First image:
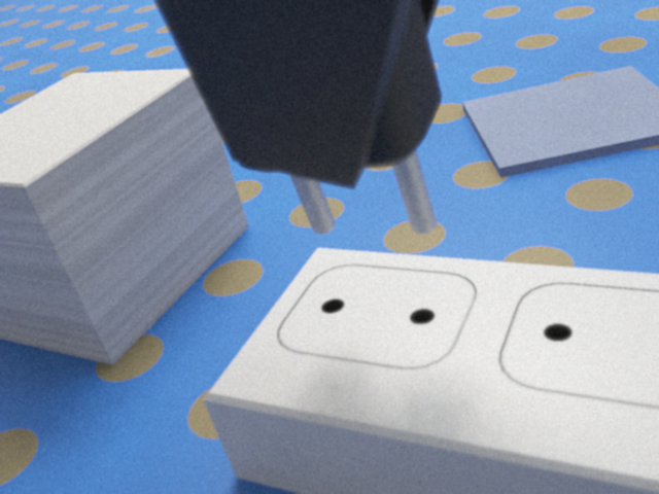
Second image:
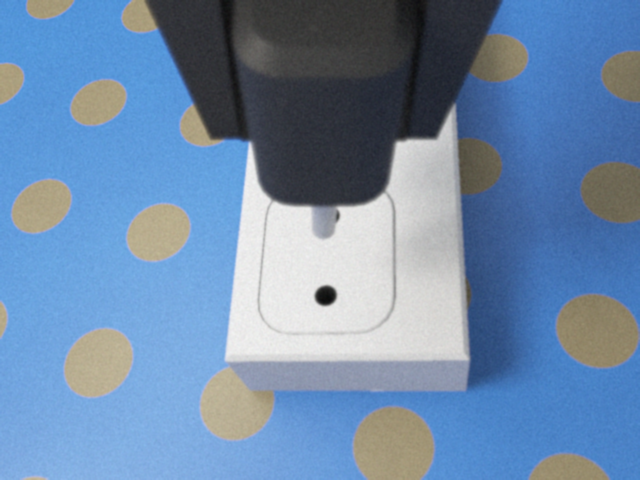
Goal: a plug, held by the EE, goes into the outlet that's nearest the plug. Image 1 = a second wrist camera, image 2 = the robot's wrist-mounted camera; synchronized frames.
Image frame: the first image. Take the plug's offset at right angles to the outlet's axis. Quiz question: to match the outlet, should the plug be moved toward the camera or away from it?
Away from it
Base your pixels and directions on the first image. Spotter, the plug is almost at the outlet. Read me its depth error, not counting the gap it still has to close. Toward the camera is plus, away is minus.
+3.8 mm
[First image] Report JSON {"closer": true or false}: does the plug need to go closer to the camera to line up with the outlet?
{"closer": false}
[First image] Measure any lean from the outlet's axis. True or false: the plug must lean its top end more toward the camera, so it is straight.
False
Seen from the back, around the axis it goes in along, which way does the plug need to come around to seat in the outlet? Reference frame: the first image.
Clockwise
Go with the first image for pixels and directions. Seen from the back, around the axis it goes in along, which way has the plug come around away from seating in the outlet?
Counterclockwise
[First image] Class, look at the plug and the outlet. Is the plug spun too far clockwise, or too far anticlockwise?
anticlockwise
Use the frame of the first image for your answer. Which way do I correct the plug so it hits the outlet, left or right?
left
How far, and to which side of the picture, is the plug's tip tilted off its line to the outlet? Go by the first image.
6° to the right
